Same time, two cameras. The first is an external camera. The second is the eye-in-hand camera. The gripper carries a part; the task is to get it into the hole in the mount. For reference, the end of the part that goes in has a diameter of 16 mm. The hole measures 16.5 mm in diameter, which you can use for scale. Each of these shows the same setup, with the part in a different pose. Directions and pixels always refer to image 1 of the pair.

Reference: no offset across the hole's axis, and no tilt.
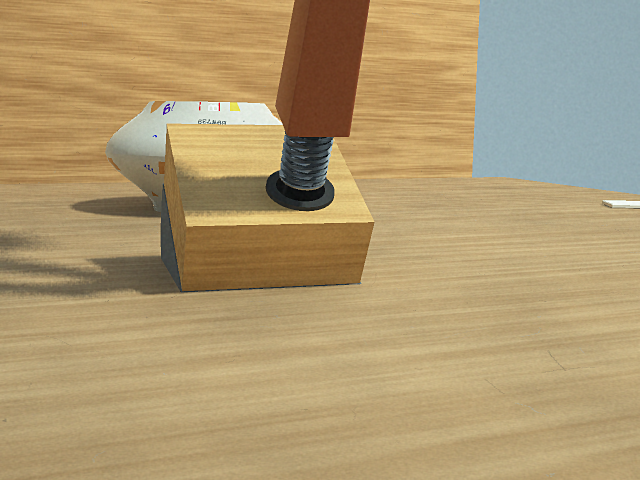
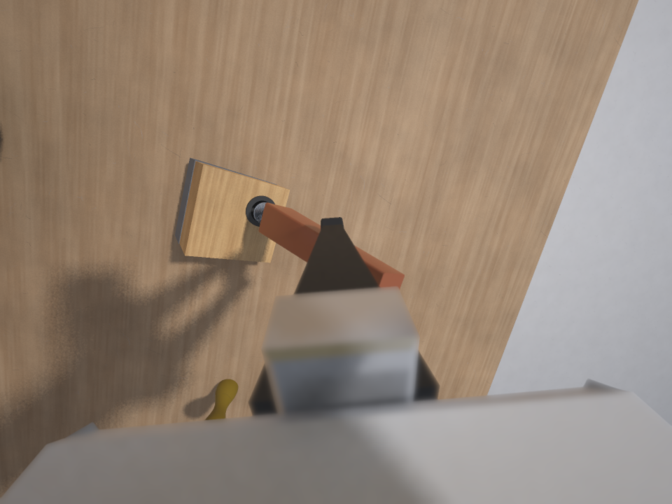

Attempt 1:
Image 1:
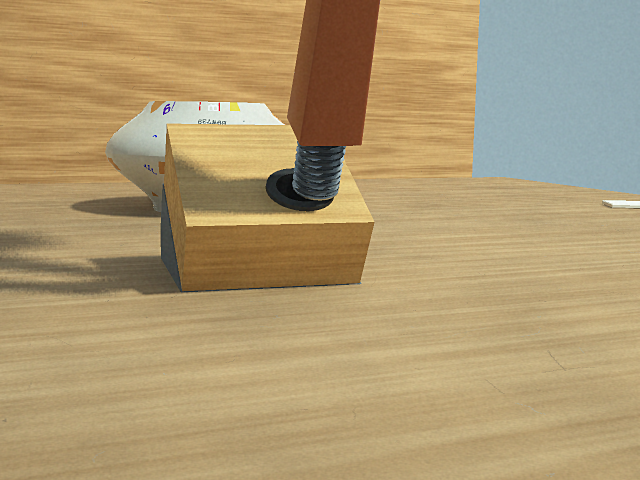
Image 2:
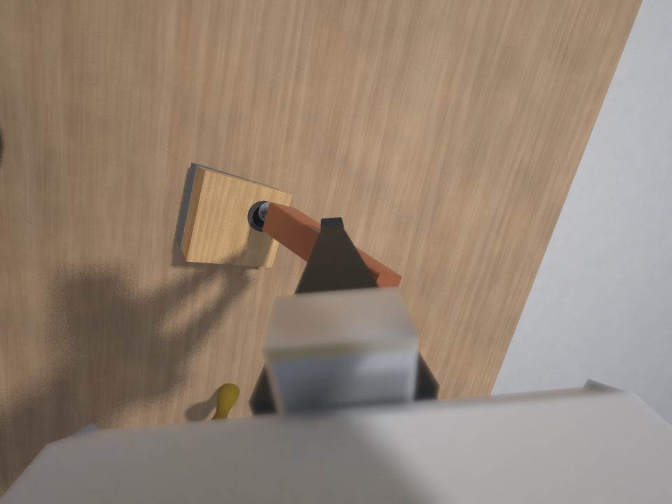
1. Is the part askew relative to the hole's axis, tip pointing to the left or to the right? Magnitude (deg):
Right, 2°
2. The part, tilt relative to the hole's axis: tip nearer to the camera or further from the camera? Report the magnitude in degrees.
Nearer, 2°
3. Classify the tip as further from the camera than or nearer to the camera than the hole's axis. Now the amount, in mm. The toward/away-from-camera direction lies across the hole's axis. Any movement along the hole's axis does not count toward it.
Nearer, 0.9 mm
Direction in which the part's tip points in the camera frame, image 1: [-0.13, 0.81, 0.57]
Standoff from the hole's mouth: 0.9 mm

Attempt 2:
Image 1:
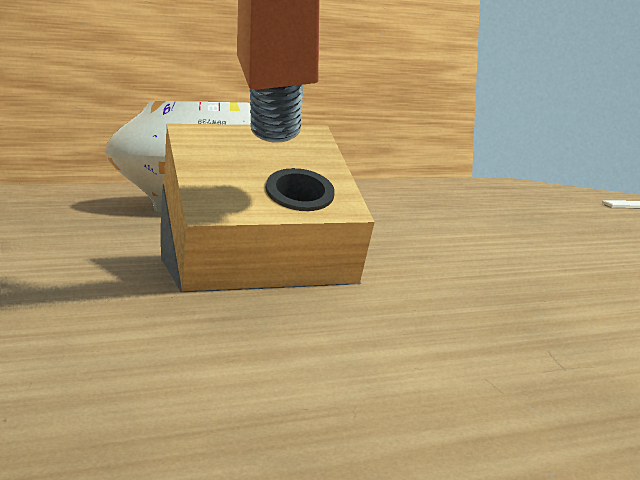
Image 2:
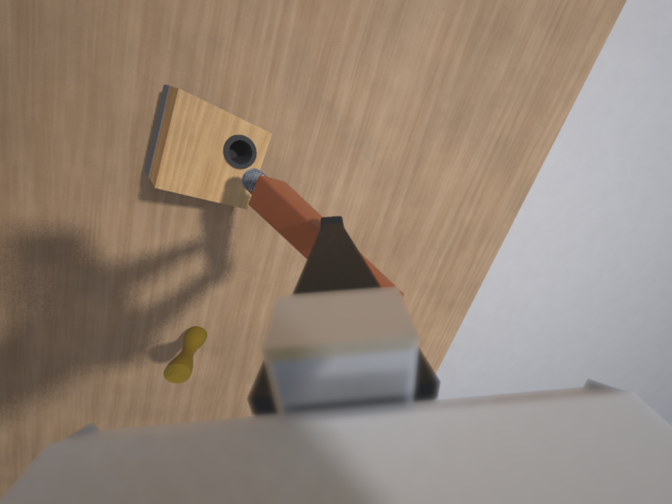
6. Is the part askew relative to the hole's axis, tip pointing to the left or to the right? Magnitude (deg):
Right, 5°
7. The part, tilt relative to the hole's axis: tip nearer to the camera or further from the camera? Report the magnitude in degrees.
Further, 8°
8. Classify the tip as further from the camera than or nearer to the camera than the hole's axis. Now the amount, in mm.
Nearer, 6.2 mm
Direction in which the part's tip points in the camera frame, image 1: [-0.06, 0.71, 0.70]
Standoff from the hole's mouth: 24.0 mm

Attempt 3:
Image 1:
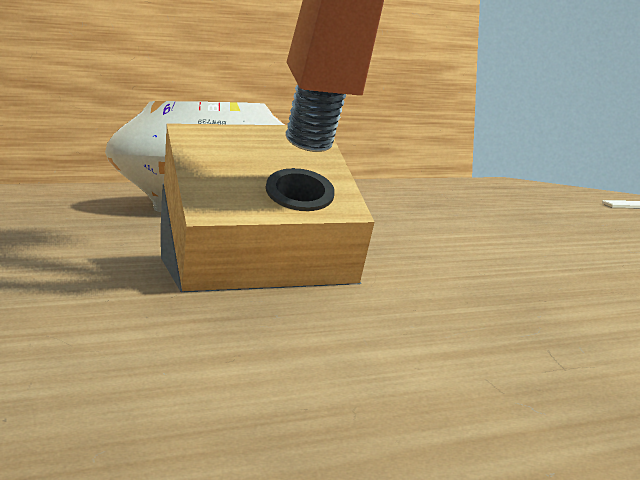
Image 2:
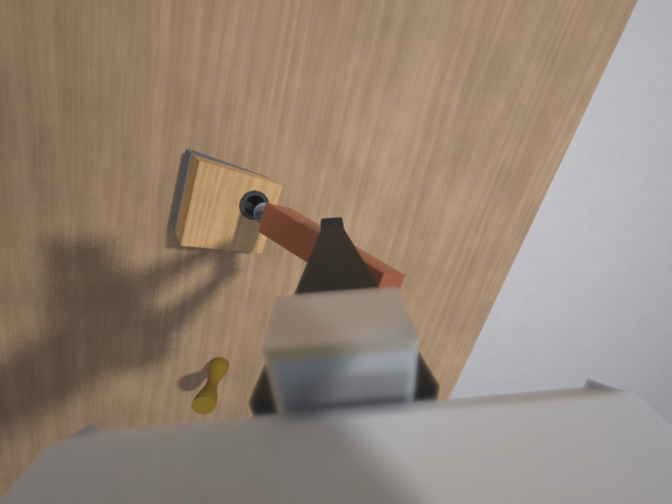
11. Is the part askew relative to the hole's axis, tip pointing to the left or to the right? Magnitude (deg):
Left, 4°
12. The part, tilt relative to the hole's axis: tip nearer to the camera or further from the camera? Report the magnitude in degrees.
Nearer, 3°
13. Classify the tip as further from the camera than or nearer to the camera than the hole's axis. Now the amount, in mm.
Further, 0.2 mm
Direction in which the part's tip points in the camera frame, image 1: [-0.23, 0.81, 0.54]
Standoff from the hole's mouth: 17.9 mm

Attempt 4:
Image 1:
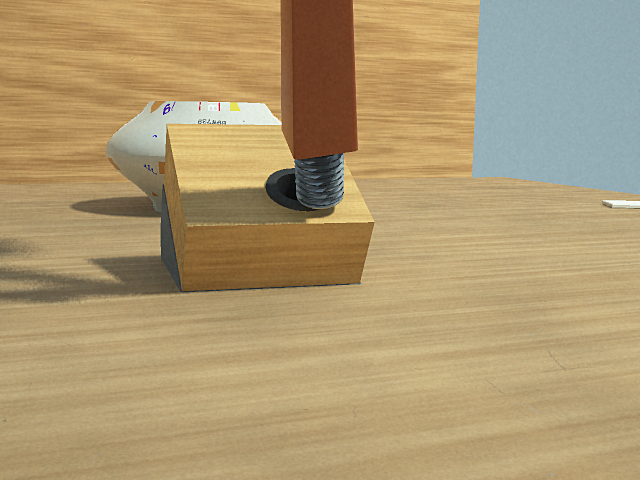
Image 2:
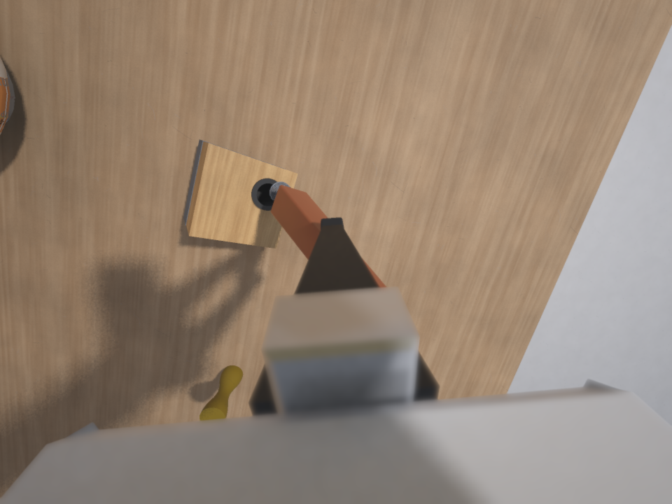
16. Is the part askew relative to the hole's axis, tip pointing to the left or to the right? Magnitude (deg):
Right, 10°
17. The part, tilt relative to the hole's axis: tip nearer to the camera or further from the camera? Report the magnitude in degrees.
Further, 2°
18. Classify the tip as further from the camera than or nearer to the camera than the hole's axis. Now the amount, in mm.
Nearer, 5.4 mm
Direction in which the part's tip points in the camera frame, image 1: [0.01, 0.78, 0.62]
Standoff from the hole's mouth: 1.4 mm
